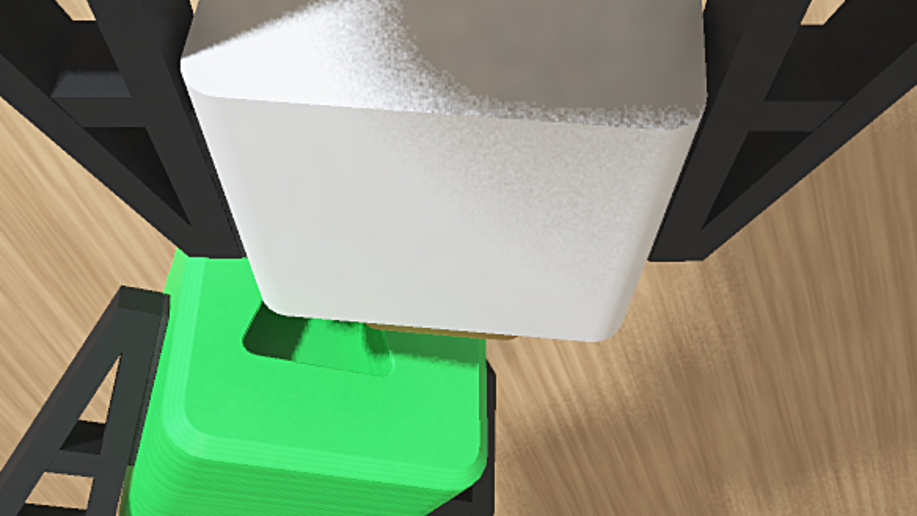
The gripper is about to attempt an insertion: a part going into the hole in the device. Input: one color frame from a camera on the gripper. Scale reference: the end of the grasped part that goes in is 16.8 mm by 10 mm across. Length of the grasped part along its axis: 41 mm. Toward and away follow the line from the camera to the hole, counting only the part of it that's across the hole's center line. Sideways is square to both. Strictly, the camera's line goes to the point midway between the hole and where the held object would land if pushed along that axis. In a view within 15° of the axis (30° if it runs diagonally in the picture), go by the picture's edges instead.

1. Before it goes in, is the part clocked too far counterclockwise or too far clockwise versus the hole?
clockwise
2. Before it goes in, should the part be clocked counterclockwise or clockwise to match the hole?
counterclockwise
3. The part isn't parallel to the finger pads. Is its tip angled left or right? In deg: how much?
0 degrees
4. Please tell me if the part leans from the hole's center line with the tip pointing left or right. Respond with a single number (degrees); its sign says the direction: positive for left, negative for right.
-19
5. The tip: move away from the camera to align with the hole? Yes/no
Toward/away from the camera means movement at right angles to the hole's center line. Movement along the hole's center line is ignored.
no
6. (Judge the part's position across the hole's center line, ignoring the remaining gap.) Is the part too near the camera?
No
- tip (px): [445, 296]
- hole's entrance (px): [323, 322]
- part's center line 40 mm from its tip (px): [446, 36]
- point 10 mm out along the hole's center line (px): [349, 283]
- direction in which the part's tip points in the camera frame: [0.00, 0.48, 0.88]
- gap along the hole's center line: 10.1 mm
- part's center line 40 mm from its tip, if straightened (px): [650, 66]
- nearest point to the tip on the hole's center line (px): [349, 283]
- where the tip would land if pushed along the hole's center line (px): [412, 333]
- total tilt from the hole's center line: 23 degrees
